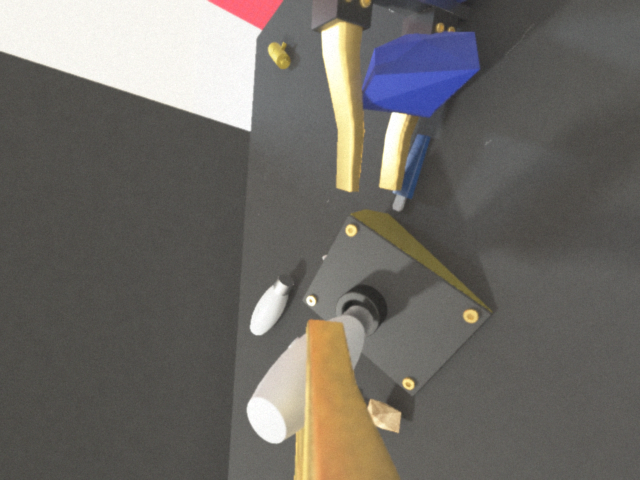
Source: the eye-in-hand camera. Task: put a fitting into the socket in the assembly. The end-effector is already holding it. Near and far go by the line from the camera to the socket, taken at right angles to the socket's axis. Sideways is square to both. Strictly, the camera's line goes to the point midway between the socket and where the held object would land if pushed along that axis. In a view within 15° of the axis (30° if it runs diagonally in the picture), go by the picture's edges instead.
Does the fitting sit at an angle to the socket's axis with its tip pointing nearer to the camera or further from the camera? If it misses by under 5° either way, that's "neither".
neither
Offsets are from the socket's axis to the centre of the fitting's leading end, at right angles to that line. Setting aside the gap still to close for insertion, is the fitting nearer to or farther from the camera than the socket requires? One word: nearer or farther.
nearer
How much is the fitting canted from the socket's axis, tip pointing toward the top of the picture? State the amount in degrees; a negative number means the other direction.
1
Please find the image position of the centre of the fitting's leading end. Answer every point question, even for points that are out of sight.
(359, 319)
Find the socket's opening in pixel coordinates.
(356, 315)
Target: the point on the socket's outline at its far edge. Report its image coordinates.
(347, 323)
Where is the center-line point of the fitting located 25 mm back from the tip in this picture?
(335, 346)
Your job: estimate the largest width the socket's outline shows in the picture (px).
32
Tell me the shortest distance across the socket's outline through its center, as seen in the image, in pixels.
25
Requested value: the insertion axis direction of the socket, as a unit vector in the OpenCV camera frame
[0.51, -0.20, 0.84]
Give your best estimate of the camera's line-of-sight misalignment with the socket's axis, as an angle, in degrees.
35
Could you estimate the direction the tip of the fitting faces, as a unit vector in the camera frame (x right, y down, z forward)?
[0.50, -0.20, 0.84]
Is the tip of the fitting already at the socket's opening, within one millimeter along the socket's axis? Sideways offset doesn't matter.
no
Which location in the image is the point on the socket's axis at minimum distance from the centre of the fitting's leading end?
(351, 320)
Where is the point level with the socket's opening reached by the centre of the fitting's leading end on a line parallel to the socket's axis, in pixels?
(364, 314)
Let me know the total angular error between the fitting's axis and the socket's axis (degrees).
1
